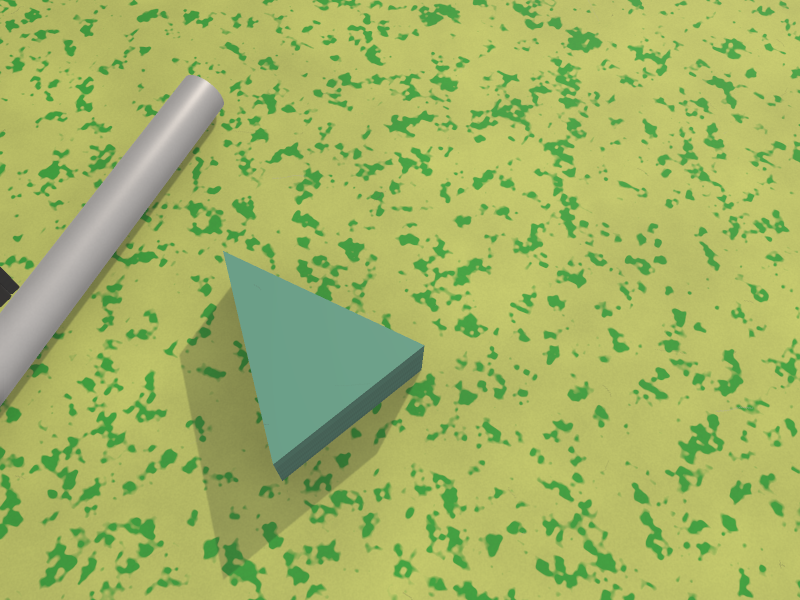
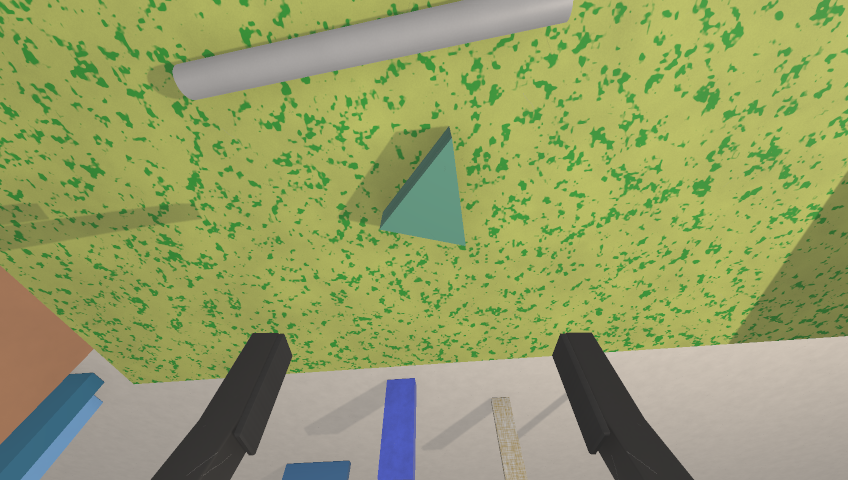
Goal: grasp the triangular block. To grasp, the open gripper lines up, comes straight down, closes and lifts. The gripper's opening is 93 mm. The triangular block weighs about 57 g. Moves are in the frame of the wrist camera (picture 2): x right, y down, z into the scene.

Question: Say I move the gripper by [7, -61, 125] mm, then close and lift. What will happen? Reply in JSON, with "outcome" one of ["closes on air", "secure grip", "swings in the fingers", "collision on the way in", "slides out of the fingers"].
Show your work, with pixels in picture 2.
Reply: Open fingertips: [369, 207] and [494, 207]
Their height above the table: 11 mm
Way in: clear.
The fingers overlap it by 14 mm from their tips.
Width at the pads: 53 mm
Once gripped, the pads press on it about 25° from head-on.
Weight: about 57 g
Center of mass: [431, 200], 8 mm horizontally from the middle of where it's gripped
The pads can hold that.
Answer: {"outcome": "secure grip"}

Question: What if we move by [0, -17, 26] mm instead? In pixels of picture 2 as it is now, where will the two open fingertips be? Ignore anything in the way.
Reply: [314, 285] and [531, 285]

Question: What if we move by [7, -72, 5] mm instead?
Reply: [314, 141] and [568, 142]

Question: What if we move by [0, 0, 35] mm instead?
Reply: [321, 319] and [524, 319]

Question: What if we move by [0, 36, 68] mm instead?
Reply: [340, 368] and [505, 368]

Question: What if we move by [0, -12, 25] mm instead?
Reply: [313, 298] and [531, 297]

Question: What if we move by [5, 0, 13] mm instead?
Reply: [316, 333] and [554, 332]

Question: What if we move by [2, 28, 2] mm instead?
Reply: [297, 422] and [560, 421]

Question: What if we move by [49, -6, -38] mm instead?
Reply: [432, 371] and [832, 370]
